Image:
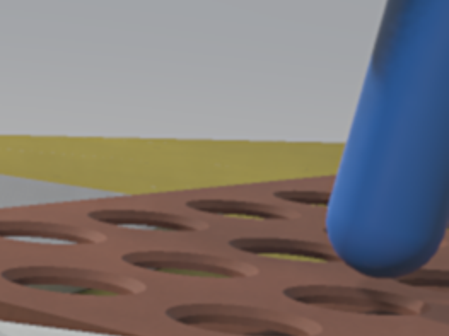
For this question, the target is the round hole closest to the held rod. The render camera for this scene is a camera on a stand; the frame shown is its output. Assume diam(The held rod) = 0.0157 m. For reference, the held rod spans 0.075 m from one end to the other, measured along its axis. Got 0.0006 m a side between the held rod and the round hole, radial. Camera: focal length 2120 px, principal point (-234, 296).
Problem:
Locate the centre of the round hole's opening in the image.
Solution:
(356, 299)
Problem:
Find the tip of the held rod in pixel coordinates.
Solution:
(370, 275)
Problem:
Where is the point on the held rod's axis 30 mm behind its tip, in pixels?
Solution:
(432, 60)
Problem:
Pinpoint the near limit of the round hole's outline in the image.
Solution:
(355, 311)
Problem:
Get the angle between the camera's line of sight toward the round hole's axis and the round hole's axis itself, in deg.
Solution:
79.8 degrees
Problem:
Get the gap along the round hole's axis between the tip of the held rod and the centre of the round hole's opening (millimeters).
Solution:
2.8 mm
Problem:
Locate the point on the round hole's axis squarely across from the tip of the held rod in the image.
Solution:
(359, 279)
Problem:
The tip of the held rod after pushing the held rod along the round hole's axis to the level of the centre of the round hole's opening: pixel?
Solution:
(367, 295)
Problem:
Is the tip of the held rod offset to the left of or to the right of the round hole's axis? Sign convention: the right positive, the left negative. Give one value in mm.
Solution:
1.4
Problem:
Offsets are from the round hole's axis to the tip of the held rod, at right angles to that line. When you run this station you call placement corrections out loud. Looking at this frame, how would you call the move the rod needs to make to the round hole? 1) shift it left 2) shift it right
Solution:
1
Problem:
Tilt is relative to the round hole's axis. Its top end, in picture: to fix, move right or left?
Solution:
left
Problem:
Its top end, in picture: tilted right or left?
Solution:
right
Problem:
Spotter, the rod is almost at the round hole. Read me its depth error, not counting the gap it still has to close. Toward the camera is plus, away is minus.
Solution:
-4.4 mm
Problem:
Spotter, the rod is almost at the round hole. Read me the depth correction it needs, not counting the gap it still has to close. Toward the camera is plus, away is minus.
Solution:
+4.4 mm
